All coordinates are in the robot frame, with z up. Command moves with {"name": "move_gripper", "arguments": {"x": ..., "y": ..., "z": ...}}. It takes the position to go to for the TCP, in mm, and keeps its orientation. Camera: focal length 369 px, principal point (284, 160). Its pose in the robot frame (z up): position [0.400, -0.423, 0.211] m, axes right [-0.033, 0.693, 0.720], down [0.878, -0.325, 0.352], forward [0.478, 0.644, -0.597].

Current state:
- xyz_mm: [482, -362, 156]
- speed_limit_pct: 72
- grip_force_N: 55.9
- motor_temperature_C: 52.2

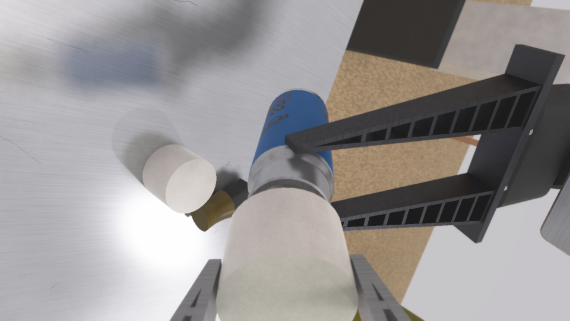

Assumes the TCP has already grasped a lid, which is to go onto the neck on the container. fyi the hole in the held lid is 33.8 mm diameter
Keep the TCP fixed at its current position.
{"name": "move_gripper", "arguments": {"x": 482, "y": -362, "z": 156}}
